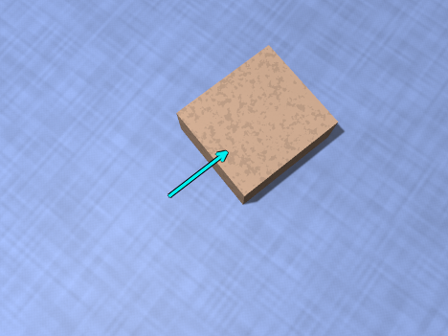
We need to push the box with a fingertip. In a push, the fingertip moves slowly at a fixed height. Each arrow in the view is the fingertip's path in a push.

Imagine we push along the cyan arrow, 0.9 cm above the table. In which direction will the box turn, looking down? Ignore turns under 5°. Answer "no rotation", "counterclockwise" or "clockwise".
no rotation
